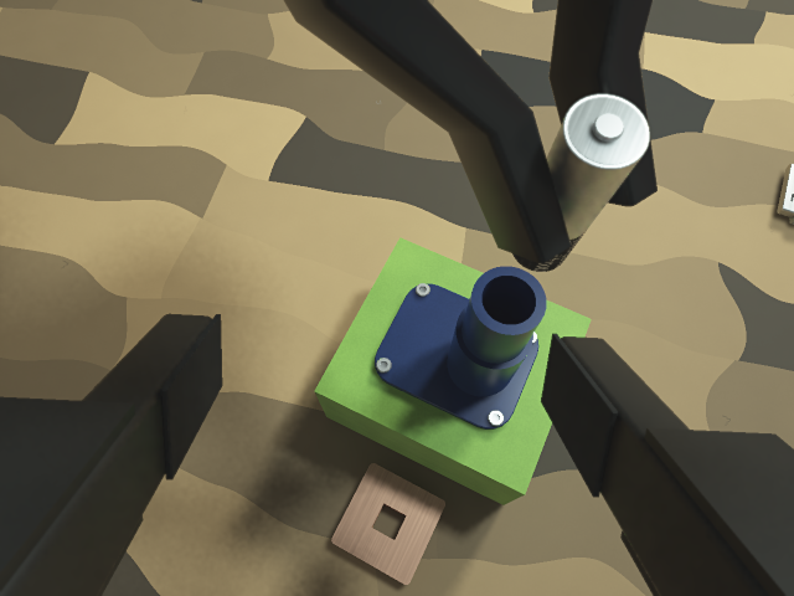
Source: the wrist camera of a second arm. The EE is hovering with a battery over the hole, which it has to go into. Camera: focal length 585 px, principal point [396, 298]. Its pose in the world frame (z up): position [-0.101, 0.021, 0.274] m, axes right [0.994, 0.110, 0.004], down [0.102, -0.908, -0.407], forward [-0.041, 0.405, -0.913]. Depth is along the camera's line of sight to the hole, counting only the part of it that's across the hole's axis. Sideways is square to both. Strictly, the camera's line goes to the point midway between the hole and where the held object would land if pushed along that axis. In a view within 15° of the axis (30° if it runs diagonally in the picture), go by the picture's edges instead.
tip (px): [538, 245]
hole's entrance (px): [508, 299]
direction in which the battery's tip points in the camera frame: [0.01, 0.30, 0.95]
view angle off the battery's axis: 26 degrees
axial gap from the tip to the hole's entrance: 34.2 mm
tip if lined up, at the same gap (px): [533, 243]
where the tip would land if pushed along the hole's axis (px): [513, 301]
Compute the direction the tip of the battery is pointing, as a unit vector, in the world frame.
[0.00, 0.12, -0.99]
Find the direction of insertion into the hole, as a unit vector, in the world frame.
[0.00, 0.00, -1.00]
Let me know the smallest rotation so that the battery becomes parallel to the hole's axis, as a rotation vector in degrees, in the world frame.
[-7, 0, 0]
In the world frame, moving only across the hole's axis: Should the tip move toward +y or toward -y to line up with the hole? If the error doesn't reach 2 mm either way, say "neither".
neither
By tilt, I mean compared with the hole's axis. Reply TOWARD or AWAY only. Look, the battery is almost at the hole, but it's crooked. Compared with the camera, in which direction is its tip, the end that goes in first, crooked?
AWAY
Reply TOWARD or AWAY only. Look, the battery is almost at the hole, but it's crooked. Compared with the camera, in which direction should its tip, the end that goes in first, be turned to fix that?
TOWARD
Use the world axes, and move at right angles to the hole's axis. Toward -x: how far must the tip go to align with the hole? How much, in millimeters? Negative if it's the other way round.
1.3
